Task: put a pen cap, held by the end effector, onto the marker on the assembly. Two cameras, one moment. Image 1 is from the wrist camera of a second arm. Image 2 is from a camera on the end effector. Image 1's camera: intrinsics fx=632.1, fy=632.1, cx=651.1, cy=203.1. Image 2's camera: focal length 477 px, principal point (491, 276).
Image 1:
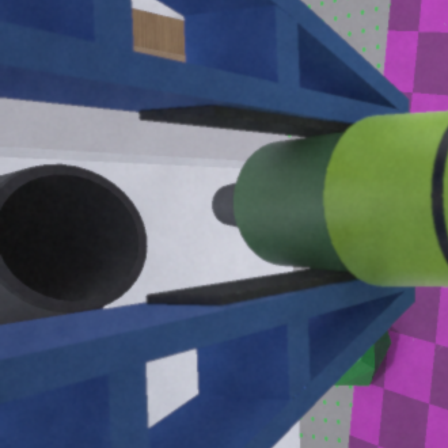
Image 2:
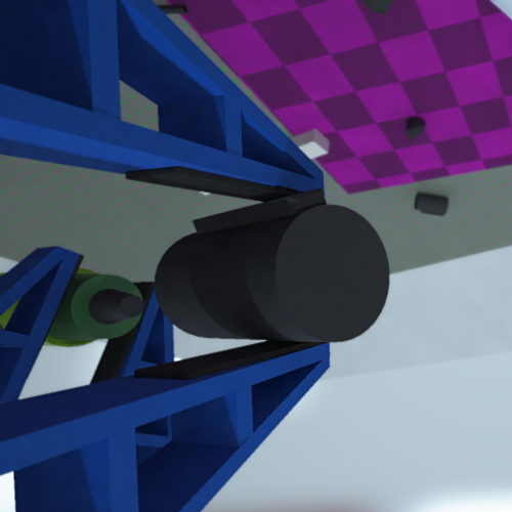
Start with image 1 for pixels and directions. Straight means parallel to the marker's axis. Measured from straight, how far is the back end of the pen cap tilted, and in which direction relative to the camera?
3°, toward the camera
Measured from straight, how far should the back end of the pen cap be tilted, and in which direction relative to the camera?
3°, away from the camera
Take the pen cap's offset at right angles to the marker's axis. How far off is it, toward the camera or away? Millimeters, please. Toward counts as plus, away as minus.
-2.9 mm
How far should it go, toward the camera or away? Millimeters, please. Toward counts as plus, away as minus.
+2.9 mm
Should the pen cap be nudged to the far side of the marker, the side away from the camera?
No
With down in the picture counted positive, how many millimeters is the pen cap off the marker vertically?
3.6 mm
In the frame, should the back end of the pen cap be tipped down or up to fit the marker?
up
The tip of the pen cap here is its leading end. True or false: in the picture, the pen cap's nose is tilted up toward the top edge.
True
